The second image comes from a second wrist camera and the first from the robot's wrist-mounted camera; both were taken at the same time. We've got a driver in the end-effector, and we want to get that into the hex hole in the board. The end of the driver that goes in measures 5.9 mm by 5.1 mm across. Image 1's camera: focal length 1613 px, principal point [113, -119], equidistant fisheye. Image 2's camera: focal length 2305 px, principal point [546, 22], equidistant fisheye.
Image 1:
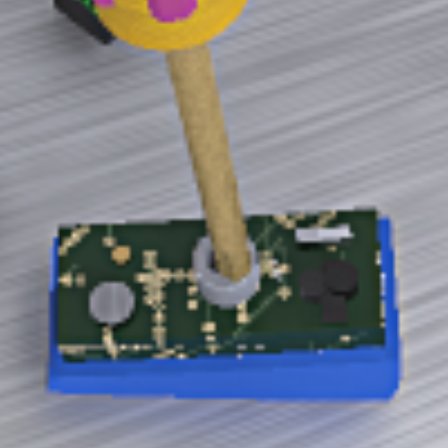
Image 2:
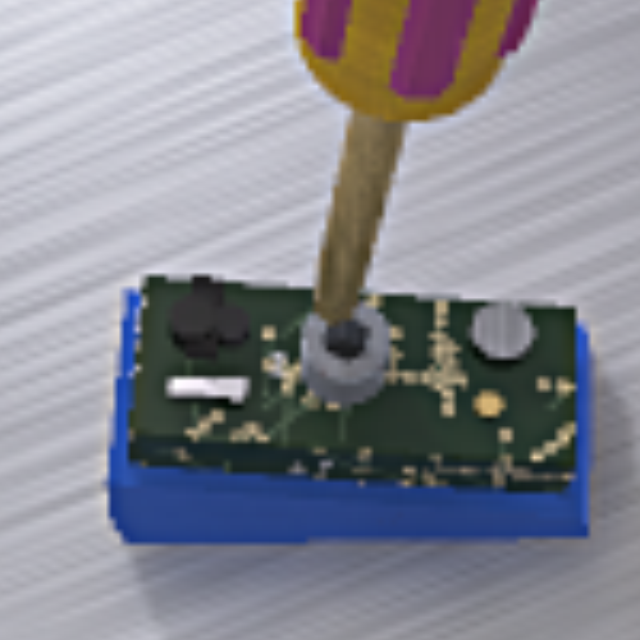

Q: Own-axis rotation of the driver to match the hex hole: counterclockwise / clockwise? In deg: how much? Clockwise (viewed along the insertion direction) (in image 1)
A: Unclear from this view: somewhere between 22° clockwise and 11° counterclockwise. A closer look or another angle would help.
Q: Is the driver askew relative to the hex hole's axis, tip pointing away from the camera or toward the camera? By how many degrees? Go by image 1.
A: toward, 5°
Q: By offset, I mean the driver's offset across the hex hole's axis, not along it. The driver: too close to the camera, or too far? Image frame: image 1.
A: Too close
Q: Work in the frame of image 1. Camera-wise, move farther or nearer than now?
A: Farther
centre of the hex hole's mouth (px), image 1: [224, 258]
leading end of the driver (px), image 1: [235, 266]
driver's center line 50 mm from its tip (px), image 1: [197, 96]
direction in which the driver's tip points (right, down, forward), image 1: [0.17, 0.66, 0.73]
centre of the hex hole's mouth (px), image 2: [347, 338]
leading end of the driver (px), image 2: [333, 304]
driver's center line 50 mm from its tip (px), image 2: [375, 135]
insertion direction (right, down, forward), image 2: [-0.14, 0.53, 0.84]
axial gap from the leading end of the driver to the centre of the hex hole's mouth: 3.2 mm
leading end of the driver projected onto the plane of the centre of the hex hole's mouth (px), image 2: [332, 315]
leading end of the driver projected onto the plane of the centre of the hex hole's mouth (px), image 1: [236, 274]
